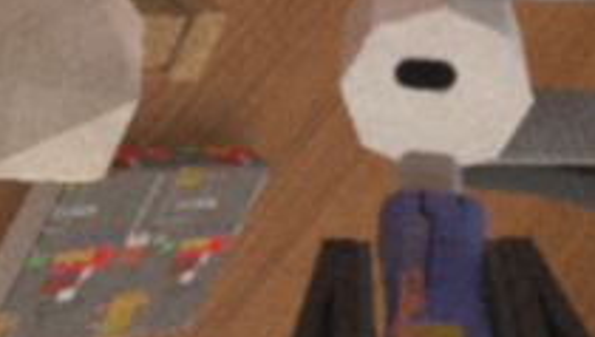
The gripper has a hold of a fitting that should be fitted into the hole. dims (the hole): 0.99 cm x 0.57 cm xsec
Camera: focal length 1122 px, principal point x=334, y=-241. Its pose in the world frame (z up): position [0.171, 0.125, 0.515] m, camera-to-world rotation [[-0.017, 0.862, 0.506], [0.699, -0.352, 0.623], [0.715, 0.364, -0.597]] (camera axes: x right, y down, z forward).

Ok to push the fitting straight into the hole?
Yes. It's lined up and straight, so slide it straight in.
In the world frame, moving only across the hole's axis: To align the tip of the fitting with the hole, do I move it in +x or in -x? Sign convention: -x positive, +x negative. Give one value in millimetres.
0.0
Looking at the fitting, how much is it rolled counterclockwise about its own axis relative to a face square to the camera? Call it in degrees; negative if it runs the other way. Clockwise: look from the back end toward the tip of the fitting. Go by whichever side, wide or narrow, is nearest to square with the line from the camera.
-7
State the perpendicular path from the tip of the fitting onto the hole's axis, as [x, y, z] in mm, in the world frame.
[0.0, 0.0, 0.0]
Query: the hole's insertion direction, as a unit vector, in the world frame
[0.23, 0.74, -0.64]
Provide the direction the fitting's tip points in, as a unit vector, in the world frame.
[0.23, 0.74, -0.64]
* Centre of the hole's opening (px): x=425, y=74
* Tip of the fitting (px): x=428, y=165
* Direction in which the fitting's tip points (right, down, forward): [0.05, -0.30, 0.95]
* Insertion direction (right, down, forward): [0.06, -0.30, 0.95]
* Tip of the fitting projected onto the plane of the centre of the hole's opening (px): x=425, y=74
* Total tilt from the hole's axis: 0 degrees
